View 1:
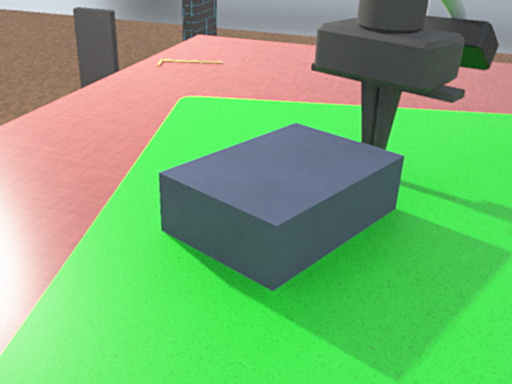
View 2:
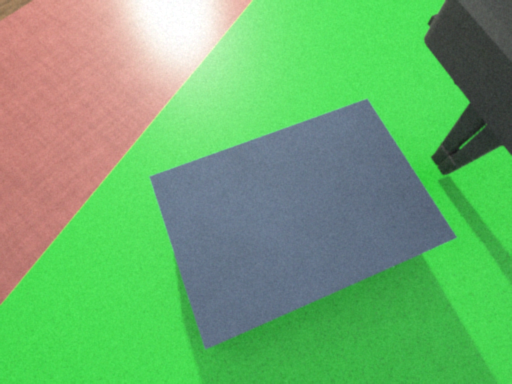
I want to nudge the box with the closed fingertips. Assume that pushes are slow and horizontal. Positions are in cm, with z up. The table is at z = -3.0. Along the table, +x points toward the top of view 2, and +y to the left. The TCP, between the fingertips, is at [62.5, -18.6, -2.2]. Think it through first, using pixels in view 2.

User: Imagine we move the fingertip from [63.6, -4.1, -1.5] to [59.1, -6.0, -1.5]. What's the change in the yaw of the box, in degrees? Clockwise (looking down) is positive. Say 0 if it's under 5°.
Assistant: Center of mass: [293, 217]
Path: [210, 143] to [239, 212]
Looking along the push, its line passes 2.6 cm right of the center of mass.
Pushing on the right turns it counterclockwise.
Answer: -20
